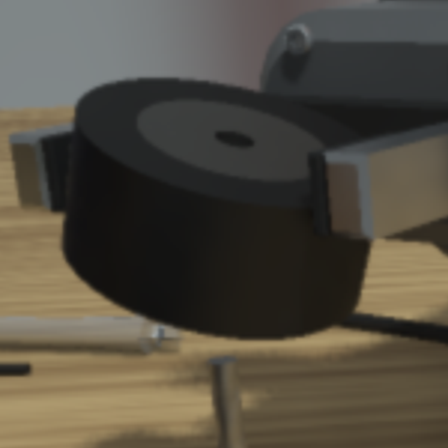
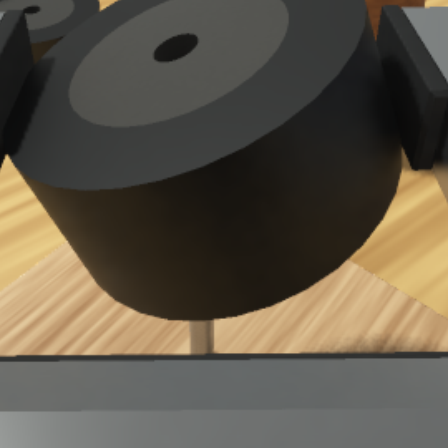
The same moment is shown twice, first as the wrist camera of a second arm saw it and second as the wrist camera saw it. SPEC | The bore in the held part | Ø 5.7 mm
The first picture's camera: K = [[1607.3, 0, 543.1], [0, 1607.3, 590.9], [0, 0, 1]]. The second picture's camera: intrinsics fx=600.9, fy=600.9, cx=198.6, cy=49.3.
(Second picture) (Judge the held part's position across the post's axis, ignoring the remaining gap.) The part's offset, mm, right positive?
4.7 mm
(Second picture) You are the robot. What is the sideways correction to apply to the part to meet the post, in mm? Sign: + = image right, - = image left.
-4.7 mm
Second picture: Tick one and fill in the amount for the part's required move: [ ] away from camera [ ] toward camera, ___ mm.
Away from camera, 5.5 mm
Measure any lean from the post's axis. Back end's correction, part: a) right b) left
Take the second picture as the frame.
a
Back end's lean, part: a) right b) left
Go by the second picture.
b
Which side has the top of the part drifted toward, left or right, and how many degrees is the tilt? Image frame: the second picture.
Left, 20°
